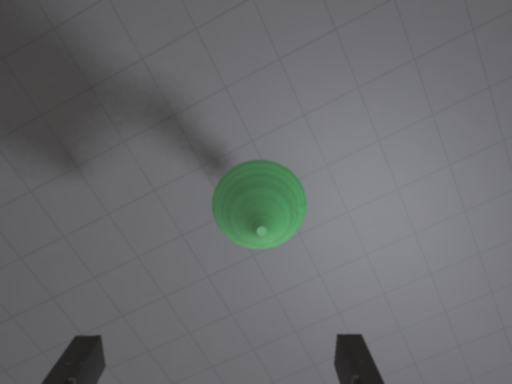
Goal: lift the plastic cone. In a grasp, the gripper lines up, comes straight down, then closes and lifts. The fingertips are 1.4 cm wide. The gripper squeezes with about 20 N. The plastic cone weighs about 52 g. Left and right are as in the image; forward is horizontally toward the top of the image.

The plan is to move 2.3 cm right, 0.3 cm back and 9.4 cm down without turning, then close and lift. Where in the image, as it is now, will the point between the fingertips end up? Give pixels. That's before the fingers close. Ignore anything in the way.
(268, 242)

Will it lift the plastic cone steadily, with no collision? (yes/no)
no
